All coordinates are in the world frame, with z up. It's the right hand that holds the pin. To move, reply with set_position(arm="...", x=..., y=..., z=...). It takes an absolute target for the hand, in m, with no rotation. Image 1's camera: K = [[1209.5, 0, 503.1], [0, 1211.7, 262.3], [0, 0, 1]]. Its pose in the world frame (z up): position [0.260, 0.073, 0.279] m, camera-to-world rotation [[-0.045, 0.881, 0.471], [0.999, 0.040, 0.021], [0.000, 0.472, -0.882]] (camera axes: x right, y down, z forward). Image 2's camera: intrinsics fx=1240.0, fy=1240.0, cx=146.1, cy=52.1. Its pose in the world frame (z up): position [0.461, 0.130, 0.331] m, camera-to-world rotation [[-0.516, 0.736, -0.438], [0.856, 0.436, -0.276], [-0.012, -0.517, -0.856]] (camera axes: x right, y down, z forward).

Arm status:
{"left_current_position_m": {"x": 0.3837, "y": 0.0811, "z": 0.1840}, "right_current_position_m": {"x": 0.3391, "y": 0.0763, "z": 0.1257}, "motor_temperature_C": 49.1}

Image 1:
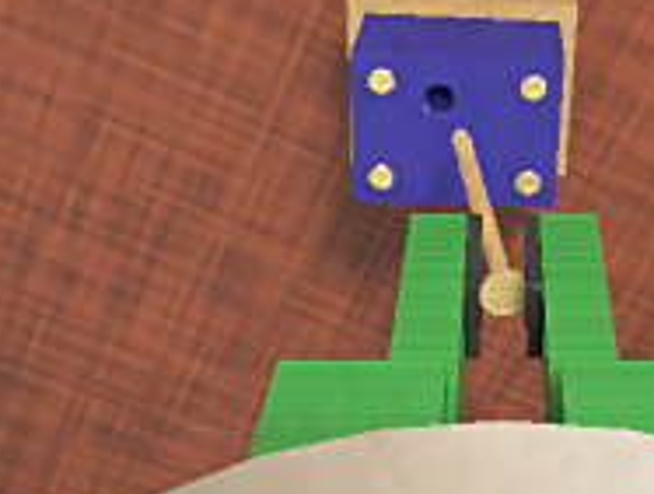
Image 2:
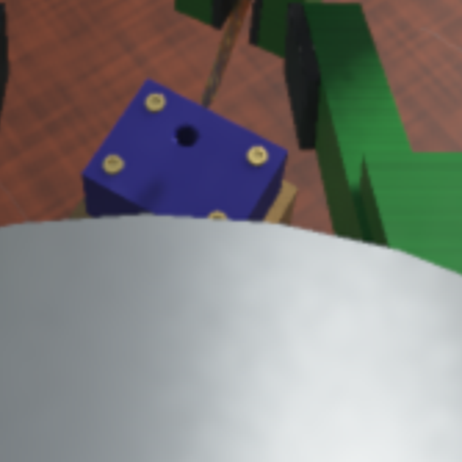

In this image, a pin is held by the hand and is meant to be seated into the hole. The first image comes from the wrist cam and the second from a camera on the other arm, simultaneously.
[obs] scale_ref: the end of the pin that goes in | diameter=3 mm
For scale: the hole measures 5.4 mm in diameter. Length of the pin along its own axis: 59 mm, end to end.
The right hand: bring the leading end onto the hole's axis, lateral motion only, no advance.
set_position(arm="right", x=0.3400, y=0.0722, z=0.1257)
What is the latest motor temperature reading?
49.1 C
